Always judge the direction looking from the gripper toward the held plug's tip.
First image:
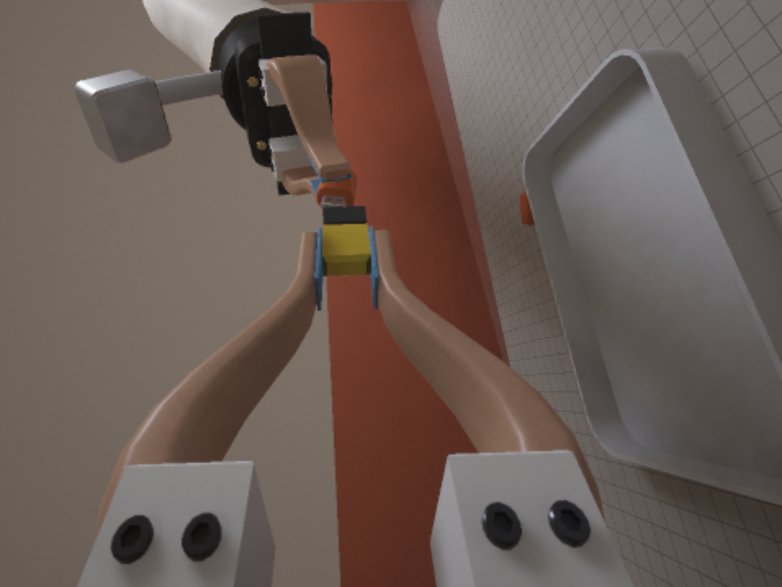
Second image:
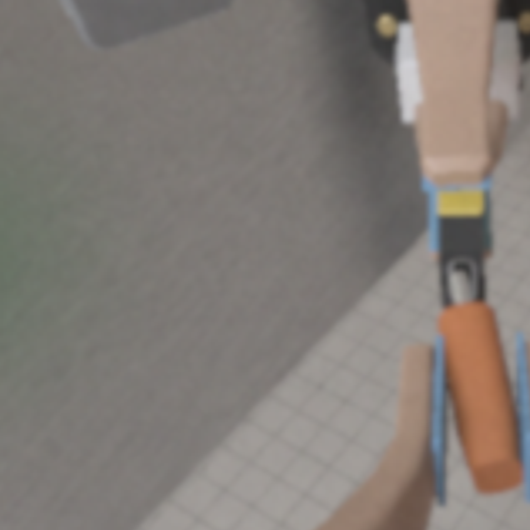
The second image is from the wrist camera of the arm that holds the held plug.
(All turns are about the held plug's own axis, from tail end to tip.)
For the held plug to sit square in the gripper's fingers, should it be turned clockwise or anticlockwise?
clockwise
